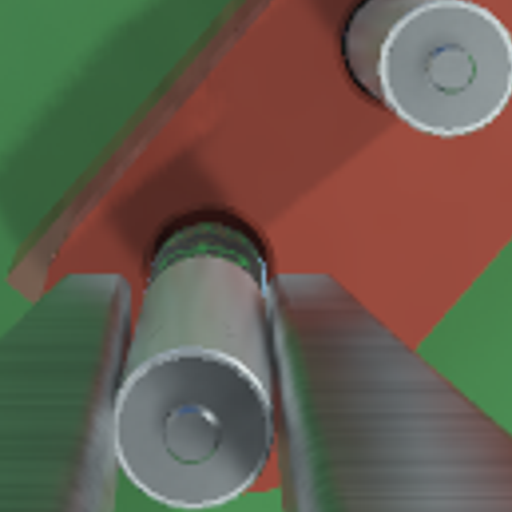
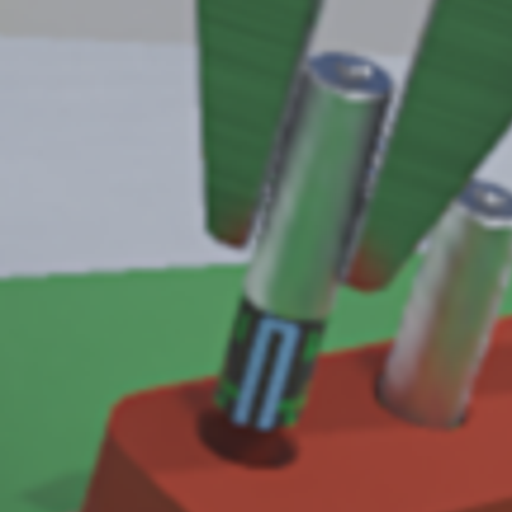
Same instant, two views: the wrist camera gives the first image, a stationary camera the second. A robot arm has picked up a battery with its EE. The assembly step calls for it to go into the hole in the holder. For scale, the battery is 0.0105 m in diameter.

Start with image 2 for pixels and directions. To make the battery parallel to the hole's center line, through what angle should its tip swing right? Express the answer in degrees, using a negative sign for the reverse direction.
-1
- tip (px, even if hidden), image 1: x=208, y=280
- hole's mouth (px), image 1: x=208, y=270
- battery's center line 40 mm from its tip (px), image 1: x=194, y=411
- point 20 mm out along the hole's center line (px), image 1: x=209, y=319
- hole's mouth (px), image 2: x=246, y=438
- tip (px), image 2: x=257, y=405
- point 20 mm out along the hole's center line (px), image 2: x=293, y=291
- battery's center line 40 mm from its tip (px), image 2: x=342, y=104
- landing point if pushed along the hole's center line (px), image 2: x=246, y=437
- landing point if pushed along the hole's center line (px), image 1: x=208, y=270
